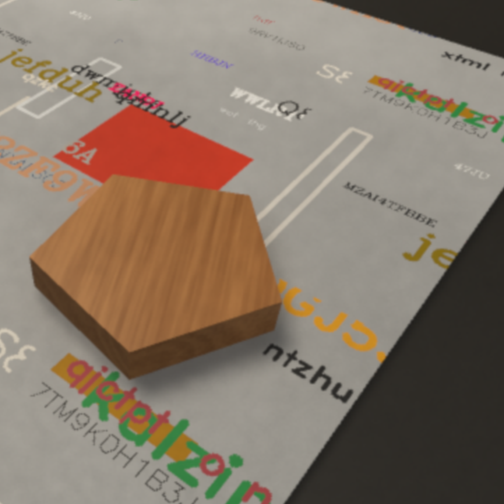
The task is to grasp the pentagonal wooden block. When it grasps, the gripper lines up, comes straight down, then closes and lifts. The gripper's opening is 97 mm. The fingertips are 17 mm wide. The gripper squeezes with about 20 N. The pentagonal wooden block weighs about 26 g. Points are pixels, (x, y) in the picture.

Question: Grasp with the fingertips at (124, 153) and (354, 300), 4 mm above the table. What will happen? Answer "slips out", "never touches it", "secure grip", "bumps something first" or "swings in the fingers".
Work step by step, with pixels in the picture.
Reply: Way in: clear.
The fingers overlap it by 8 mm from their tips.
They meet a corner or a slope.
That's too steep for friction to hold.
Answer: slips out
